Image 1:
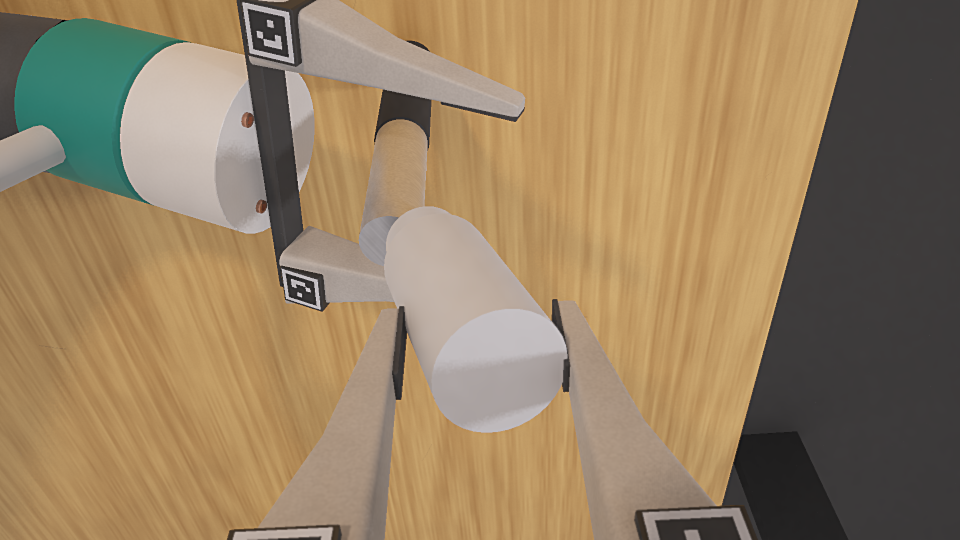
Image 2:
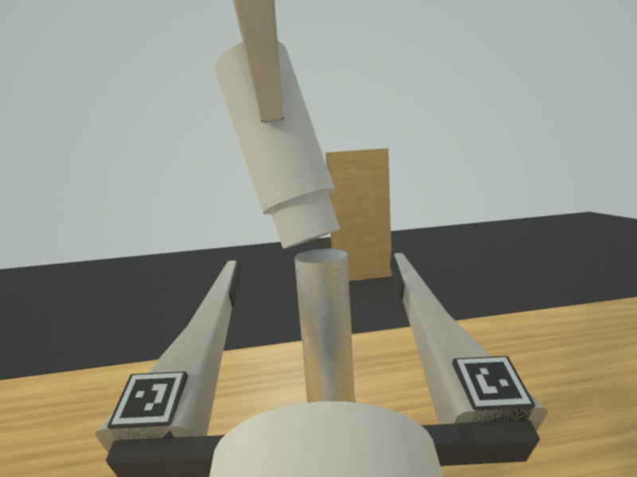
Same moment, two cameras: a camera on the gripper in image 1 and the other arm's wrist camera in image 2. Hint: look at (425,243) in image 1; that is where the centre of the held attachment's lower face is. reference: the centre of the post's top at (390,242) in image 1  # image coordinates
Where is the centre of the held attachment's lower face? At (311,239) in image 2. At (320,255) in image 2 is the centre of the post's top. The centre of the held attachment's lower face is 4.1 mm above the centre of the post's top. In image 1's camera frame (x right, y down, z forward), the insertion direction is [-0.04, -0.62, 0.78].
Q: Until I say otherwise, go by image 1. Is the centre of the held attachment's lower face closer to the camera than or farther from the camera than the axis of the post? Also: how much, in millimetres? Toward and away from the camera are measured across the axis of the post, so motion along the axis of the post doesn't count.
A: 4 mm closer
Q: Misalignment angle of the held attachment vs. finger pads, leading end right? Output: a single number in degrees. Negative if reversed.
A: -15
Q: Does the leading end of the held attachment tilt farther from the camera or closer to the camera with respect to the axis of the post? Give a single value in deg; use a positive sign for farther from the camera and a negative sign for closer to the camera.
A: 16
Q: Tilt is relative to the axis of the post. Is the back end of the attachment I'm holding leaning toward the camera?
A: Yes.
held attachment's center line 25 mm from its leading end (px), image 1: (444,277)
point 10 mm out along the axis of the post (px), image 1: (388,262)
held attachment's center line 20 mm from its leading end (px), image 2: (295,191)
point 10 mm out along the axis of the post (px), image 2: (318,228)
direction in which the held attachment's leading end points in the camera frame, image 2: [0.32, 0.95, -0.03]
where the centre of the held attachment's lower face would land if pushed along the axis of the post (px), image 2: (312,249)
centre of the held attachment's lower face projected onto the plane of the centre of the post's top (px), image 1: (425,235)
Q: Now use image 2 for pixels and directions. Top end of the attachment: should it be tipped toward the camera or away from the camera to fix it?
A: toward
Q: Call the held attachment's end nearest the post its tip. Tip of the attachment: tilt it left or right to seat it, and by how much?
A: Left by 15°
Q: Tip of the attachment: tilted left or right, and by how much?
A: Right by 15°
